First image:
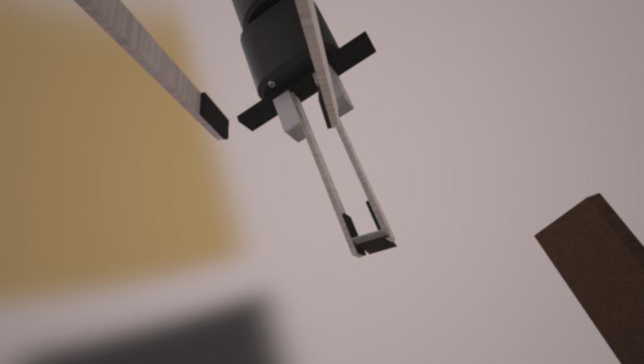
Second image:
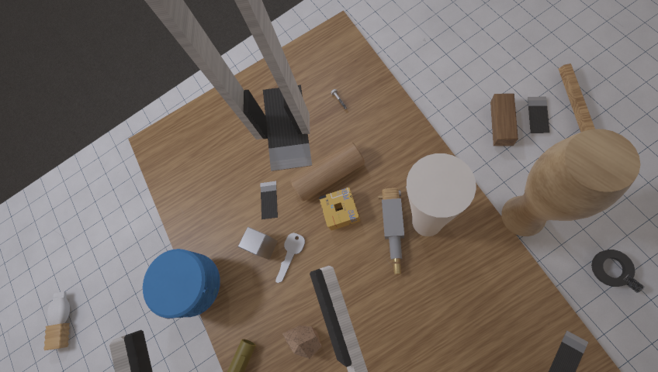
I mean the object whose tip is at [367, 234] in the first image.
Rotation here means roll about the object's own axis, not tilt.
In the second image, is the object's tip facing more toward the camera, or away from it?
toward
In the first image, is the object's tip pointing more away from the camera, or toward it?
toward
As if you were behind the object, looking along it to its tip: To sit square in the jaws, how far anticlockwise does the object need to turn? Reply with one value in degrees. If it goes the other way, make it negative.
-8
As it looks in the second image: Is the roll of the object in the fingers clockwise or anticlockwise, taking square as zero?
clockwise
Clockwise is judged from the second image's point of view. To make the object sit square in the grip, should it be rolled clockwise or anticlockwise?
anticlockwise
